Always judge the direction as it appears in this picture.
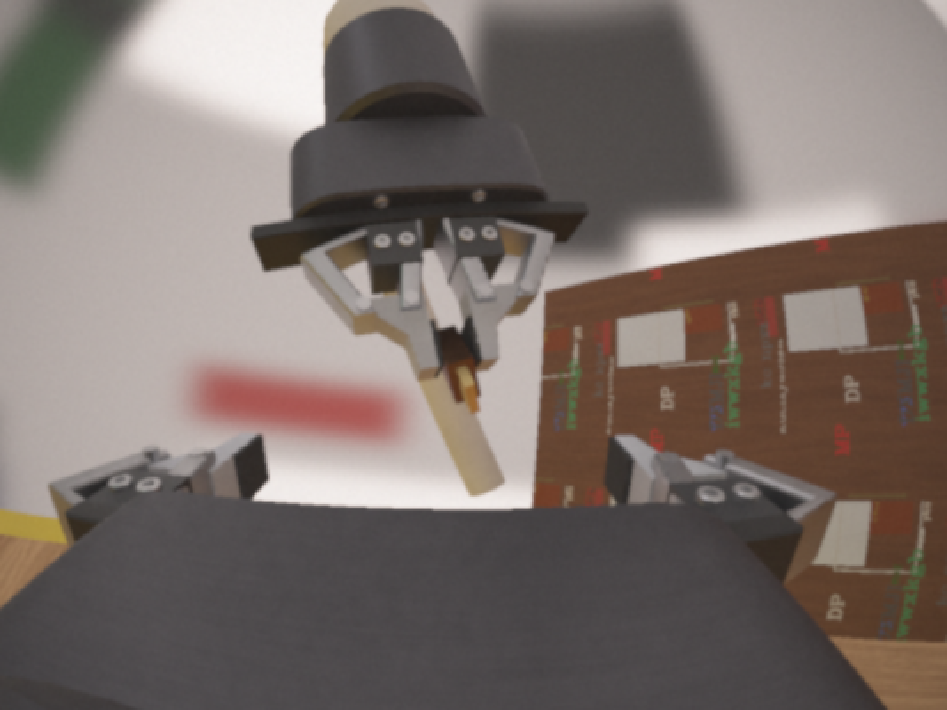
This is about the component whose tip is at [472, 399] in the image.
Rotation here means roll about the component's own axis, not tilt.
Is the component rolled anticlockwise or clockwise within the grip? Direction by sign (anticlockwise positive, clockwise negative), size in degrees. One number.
12
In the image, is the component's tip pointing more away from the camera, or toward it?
toward
